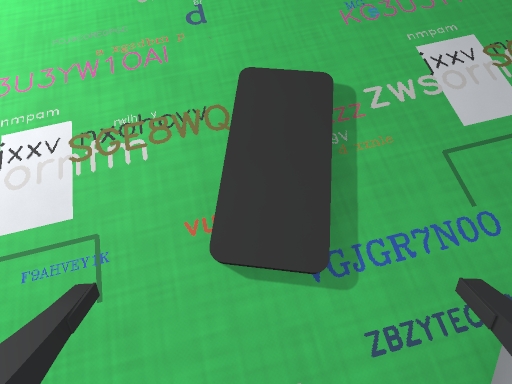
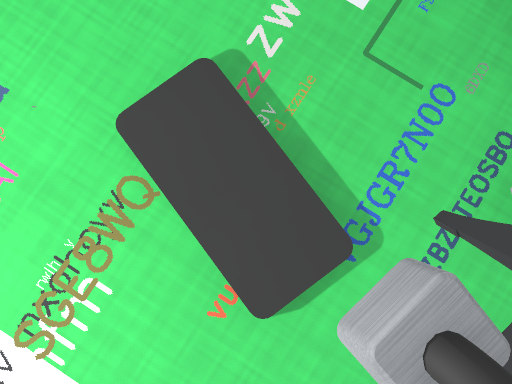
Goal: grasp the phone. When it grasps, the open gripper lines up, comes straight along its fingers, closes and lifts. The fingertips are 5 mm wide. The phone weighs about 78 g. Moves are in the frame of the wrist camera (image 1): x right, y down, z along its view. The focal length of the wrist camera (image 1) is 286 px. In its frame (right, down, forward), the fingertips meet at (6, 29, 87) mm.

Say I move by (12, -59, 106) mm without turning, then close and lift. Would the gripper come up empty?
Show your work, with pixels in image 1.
Open fingertips: (201, 149) and (363, 145)
Their height above the table: 12 mm
Way in: clear.
Between the pads: nothing. They close 2 mm short of it.
Answer: Yes
